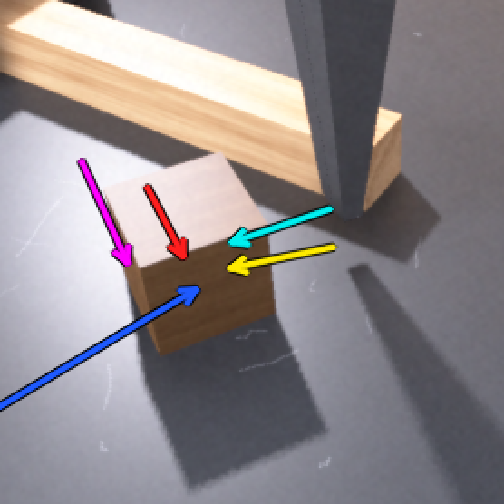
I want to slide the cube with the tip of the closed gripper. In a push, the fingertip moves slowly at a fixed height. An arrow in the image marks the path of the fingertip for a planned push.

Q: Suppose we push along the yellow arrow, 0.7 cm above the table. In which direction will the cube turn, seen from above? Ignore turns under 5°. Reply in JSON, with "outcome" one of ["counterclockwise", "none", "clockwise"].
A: {"outcome": "none"}
